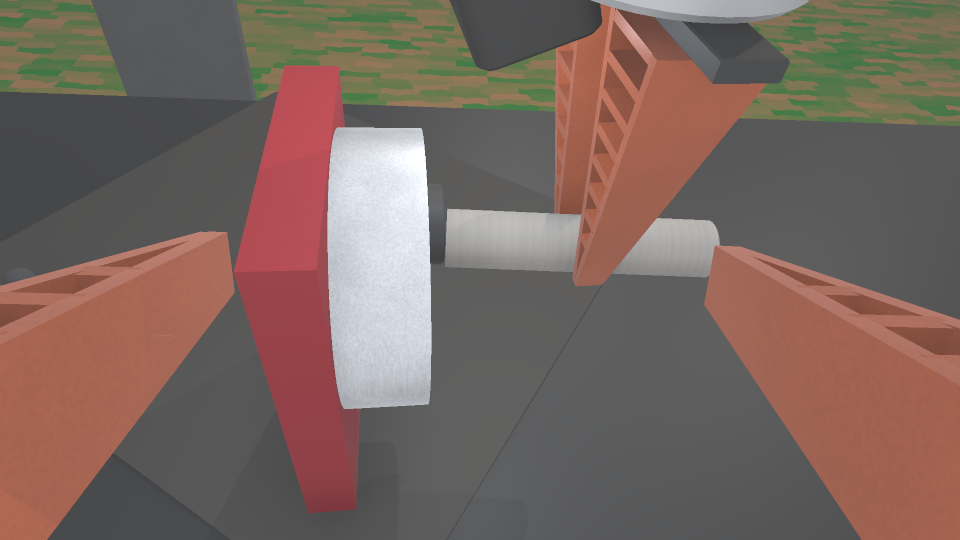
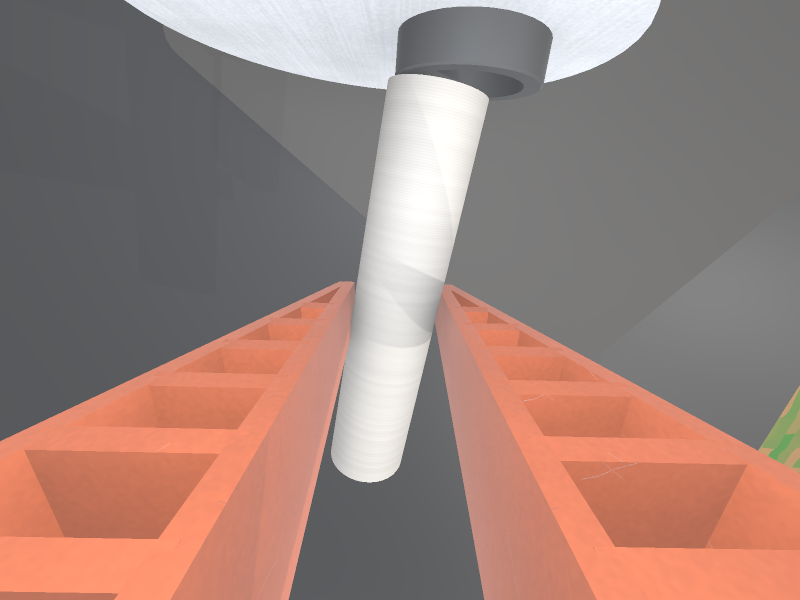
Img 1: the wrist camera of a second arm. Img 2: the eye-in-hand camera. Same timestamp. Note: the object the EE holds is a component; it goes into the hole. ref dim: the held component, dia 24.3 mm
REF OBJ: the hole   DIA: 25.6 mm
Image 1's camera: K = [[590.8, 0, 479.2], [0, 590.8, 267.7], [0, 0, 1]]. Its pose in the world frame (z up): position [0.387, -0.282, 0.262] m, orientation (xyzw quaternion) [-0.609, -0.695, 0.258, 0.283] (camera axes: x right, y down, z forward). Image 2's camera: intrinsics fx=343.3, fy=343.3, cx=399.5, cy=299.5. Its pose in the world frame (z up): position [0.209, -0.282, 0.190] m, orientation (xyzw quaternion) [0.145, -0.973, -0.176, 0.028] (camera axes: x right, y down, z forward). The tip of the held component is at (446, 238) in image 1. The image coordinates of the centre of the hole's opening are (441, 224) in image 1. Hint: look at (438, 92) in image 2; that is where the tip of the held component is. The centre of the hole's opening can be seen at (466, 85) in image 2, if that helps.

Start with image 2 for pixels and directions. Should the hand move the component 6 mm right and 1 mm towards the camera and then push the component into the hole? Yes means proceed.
No. Tilt the component's rear end 6° right, pivoting on its tip. Then make that move, and push it straight in.
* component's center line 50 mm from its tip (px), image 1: (565, 243)
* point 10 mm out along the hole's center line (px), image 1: (465, 224)
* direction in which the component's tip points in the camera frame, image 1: [-1.00, -0.04, -0.05]
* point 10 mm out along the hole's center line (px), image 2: (460, 133)
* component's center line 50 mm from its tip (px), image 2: (399, 288)
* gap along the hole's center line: 1 mm
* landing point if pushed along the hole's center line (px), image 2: (438, 85)
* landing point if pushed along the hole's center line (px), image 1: (442, 238)
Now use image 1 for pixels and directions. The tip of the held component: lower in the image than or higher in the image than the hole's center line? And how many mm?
lower, 6 mm
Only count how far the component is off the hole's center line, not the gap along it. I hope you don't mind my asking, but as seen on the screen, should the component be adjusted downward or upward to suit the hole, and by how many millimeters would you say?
Upward, 6 mm
